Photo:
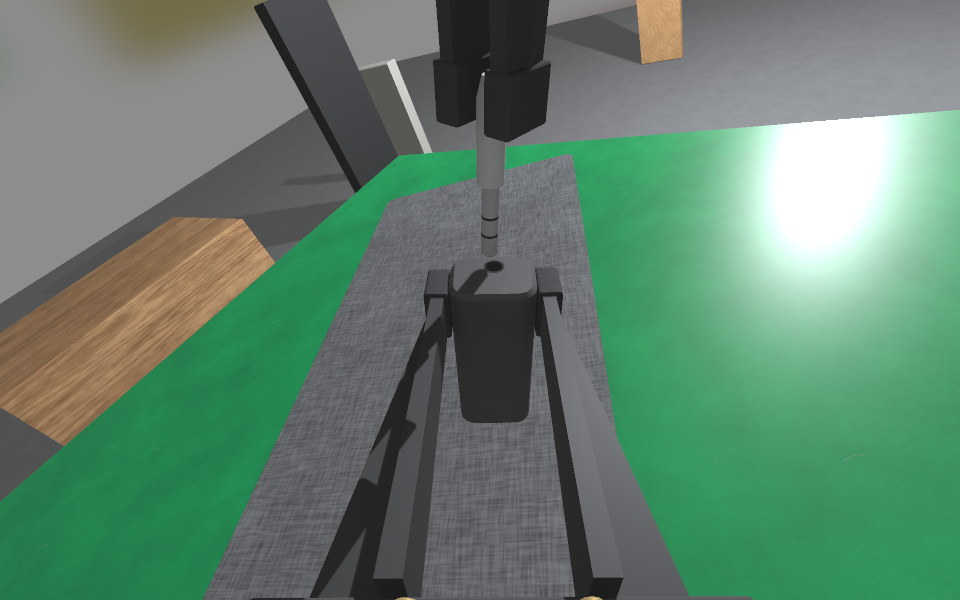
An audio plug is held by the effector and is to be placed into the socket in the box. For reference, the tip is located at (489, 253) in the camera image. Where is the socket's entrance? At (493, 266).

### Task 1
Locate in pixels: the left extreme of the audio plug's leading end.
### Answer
(483, 253)

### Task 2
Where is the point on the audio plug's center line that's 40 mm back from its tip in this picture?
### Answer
(490, 155)

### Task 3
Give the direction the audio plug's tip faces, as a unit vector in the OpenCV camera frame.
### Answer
[-0.01, 0.76, 0.65]

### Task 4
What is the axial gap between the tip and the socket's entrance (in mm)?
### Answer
4 mm

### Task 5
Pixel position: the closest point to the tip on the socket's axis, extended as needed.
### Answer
(493, 257)

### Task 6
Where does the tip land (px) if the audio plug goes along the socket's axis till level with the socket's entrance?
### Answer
(489, 262)

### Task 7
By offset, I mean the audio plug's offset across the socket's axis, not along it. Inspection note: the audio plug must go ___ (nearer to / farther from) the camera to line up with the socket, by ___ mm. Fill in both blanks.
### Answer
Nearer to, 3 mm

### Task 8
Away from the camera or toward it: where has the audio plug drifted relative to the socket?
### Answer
Away from it

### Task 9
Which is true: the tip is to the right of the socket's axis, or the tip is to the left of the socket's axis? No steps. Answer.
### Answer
left

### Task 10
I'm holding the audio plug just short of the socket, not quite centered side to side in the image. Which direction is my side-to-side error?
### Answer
Leftward.

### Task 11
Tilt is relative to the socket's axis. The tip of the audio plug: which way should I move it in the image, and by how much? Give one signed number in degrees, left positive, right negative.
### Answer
-1.8°

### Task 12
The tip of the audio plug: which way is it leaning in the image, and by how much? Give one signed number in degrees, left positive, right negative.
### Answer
1.8°

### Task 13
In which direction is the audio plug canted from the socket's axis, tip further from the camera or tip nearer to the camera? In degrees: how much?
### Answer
nearer, 1.0°
